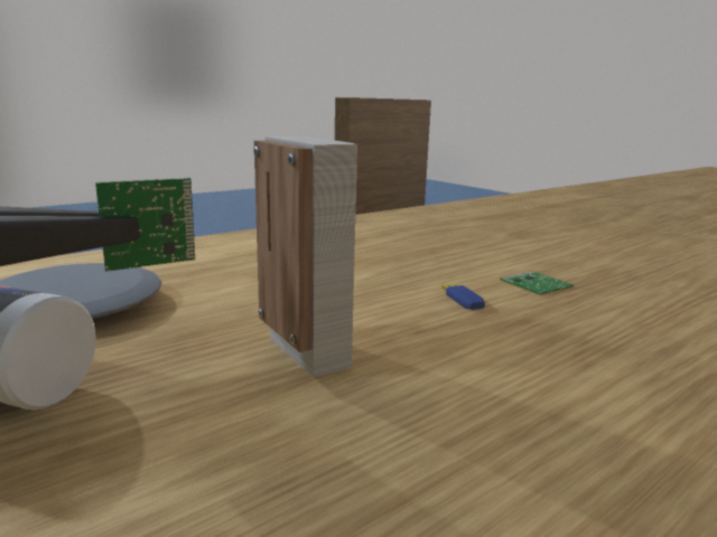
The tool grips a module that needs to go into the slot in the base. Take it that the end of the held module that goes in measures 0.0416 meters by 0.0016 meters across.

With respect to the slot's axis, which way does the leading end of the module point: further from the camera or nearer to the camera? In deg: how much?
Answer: 0 degrees
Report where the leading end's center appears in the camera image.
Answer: (193, 219)
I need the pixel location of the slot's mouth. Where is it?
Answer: (268, 213)
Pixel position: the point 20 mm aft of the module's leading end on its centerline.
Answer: (150, 223)
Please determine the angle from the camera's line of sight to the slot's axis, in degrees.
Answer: 67 degrees
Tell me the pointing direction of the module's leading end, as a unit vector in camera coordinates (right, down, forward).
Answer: [0.84, -0.14, 0.52]
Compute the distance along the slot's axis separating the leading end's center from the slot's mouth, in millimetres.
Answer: 40 mm
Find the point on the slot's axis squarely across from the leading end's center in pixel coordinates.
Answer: (193, 220)
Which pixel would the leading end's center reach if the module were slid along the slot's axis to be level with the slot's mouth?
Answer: (268, 212)
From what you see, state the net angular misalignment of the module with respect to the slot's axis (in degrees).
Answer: 0 degrees
